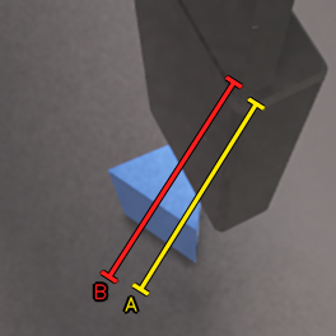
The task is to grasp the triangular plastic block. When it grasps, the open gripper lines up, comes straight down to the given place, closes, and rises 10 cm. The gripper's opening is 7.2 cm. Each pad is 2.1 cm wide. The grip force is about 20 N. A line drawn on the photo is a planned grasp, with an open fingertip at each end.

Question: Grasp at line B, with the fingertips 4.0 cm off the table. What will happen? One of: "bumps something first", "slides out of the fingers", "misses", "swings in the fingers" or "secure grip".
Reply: secure grip
